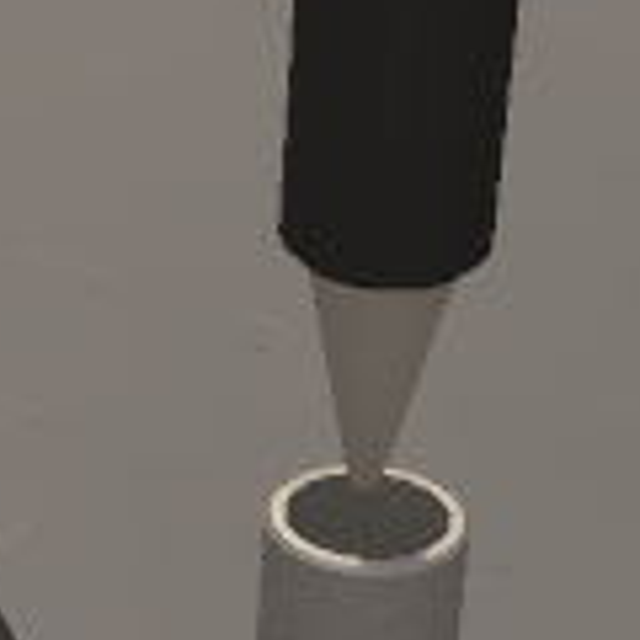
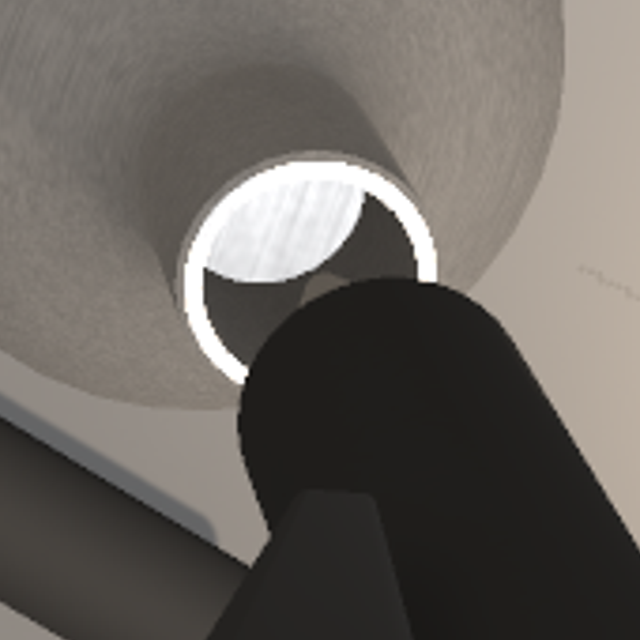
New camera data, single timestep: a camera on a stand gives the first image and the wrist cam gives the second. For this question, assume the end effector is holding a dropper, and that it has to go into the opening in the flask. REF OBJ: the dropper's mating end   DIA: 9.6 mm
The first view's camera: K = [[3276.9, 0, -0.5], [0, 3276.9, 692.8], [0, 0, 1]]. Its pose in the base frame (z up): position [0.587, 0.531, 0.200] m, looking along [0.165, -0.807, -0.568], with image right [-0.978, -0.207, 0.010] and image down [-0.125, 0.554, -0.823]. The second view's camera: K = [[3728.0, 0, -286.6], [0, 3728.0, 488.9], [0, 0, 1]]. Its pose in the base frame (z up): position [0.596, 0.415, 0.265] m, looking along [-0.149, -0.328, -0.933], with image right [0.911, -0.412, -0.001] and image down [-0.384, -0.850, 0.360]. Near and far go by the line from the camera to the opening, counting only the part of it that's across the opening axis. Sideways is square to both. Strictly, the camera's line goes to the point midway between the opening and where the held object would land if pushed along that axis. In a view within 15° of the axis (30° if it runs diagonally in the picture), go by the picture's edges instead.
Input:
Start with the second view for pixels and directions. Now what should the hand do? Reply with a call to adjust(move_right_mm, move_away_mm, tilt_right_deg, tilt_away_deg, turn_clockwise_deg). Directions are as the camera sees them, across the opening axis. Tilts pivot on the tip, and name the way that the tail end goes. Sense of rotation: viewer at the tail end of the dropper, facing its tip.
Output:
adjust(-0.4, 0.1, 0, 0, 0)

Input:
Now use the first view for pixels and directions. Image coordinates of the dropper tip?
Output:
(363, 482)

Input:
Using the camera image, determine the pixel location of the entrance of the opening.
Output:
(367, 515)

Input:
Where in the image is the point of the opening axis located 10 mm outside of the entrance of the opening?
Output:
(379, 376)

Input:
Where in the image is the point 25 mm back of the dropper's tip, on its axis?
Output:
(395, 115)

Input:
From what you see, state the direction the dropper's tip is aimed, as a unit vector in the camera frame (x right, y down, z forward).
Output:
[-0.01, 0.83, 0.56]

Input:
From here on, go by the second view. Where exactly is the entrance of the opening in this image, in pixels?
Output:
(310, 282)

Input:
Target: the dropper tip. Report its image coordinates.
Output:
(324, 291)

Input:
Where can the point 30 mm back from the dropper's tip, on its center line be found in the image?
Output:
(436, 525)

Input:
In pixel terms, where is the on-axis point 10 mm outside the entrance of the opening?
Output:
(342, 348)

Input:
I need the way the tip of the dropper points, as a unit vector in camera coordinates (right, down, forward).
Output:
[0.00, -0.37, 0.93]

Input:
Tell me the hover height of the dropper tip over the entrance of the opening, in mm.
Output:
2.4 mm

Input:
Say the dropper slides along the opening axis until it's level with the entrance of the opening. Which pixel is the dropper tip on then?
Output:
(316, 276)

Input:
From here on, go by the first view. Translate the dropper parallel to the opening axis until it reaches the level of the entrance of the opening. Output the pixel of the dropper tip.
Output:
(361, 515)
